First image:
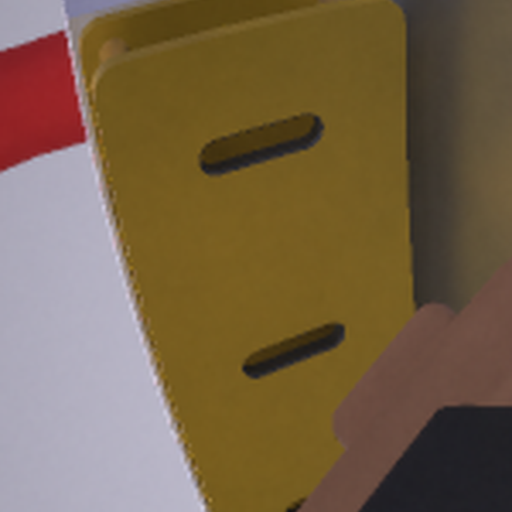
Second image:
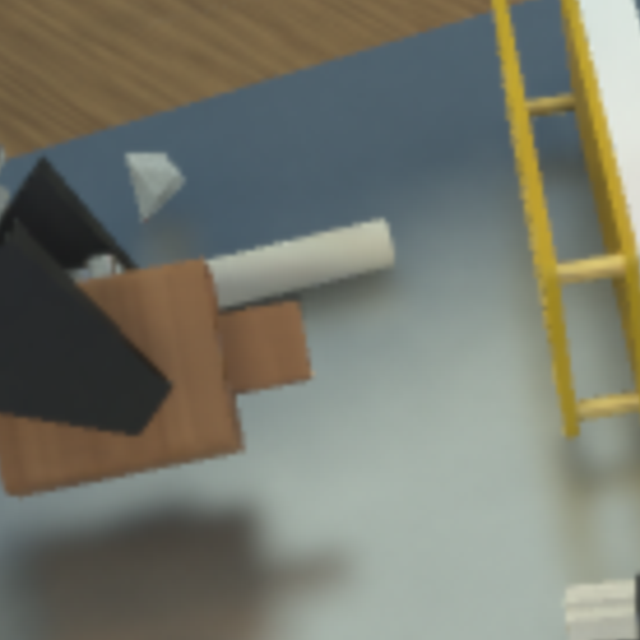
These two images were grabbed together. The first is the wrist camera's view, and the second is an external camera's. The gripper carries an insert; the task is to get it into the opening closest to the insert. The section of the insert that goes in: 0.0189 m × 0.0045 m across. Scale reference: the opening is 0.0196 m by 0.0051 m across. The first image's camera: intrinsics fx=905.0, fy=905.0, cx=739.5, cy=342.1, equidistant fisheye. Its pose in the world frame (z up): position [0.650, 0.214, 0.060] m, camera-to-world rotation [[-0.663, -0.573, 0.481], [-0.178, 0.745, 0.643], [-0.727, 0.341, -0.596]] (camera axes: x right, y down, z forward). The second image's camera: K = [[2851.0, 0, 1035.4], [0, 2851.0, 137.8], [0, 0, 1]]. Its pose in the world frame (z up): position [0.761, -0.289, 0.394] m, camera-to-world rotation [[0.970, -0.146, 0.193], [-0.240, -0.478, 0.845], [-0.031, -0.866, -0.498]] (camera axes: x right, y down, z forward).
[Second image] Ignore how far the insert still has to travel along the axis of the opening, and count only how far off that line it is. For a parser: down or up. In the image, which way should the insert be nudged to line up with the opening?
down
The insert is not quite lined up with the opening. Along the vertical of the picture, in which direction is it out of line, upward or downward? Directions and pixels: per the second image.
Upward
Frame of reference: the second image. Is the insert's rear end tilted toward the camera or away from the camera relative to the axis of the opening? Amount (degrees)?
Toward, 2°
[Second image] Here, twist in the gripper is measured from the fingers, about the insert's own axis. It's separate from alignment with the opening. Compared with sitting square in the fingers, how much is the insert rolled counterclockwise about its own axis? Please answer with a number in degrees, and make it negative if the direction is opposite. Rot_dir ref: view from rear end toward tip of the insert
24
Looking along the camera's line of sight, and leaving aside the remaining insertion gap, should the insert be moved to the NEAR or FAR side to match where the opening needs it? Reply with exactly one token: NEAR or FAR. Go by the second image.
FAR
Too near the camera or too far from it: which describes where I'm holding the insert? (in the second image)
Too near the camera.
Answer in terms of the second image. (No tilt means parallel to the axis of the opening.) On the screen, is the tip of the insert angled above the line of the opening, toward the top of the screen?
Yes
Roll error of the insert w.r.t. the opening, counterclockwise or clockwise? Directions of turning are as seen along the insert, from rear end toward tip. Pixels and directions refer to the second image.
Counterclockwise
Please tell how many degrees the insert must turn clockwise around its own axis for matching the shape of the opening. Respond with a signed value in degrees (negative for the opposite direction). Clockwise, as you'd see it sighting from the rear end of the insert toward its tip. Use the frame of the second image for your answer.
38
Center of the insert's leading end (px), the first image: (388, 367)
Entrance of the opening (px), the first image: (262, 144)
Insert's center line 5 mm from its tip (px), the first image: (409, 394)
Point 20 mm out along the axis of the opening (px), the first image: (304, 206)
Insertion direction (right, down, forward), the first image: [-0.66, -0.57, 0.48]
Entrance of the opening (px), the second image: (546, 314)
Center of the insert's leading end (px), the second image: (305, 339)
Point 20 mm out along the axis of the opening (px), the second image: (460, 327)
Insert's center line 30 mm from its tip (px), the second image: (171, 366)
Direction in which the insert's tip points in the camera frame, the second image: [0.96, -0.18, 0.22]
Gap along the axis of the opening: 55 mm
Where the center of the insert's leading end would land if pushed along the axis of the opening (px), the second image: (545, 302)
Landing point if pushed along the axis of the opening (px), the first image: (241, 149)
